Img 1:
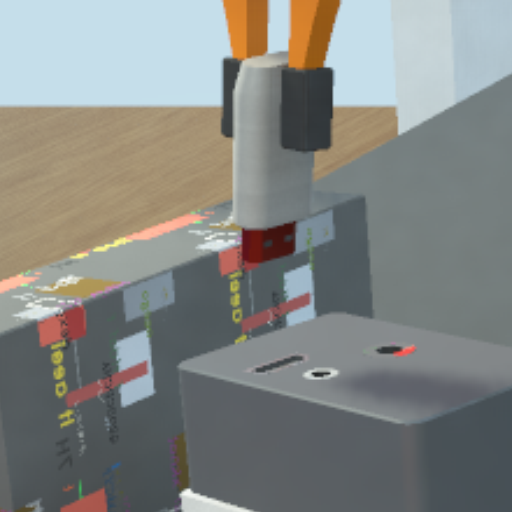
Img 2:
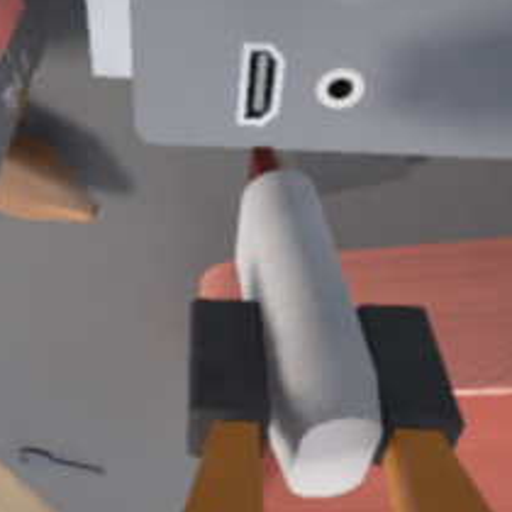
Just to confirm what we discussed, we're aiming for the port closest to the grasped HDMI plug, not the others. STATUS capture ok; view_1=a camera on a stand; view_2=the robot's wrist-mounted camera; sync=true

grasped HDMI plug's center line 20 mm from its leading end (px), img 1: (273, 170)
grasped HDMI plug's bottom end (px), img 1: (271, 256)
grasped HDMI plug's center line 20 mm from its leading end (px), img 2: (288, 282)
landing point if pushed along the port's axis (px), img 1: (280, 364)
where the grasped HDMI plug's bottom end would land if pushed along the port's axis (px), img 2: (260, 86)
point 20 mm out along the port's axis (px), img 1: (273, 279)
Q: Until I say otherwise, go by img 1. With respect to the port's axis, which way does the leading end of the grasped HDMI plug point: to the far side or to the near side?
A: far side
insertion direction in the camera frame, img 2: [0.10, -0.72, 0.69]
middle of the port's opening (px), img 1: (280, 364)
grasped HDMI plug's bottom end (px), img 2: (262, 181)
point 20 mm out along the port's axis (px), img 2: (262, 158)
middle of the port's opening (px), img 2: (260, 86)
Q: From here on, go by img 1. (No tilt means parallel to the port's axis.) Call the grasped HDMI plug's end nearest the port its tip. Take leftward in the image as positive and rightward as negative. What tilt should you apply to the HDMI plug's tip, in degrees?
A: -5.8°
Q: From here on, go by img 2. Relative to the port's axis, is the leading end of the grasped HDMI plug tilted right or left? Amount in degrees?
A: 8.7° left
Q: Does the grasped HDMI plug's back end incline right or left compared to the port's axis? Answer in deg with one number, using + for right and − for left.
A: 8.7
